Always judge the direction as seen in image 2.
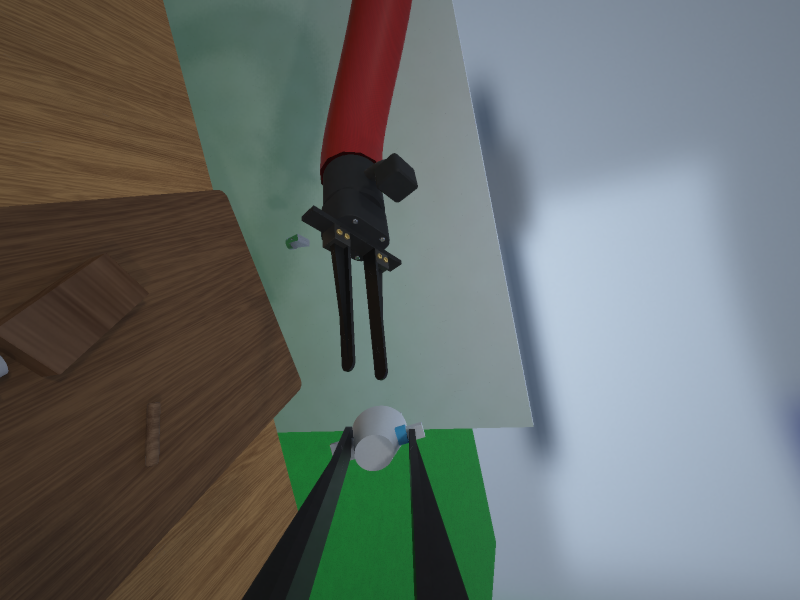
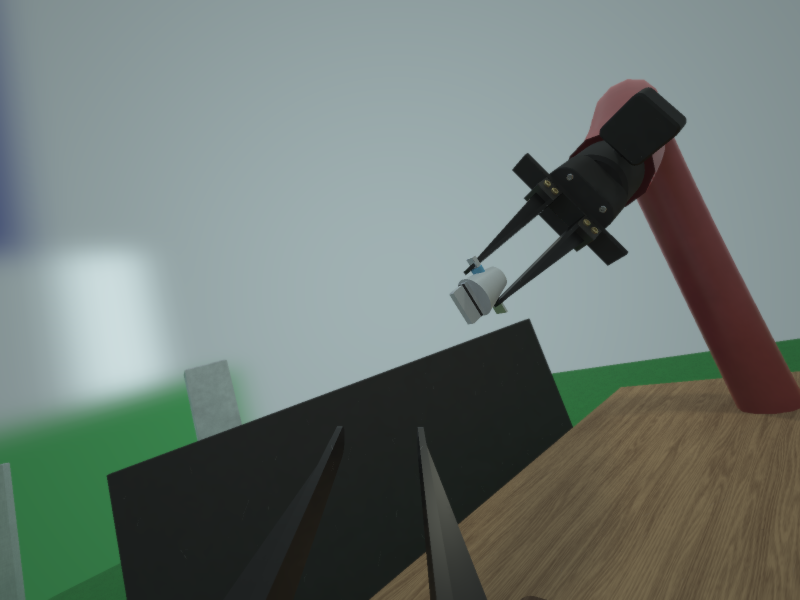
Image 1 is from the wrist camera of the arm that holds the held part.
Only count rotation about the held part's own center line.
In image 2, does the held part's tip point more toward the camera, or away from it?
toward

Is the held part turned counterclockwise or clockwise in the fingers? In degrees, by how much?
16° clockwise
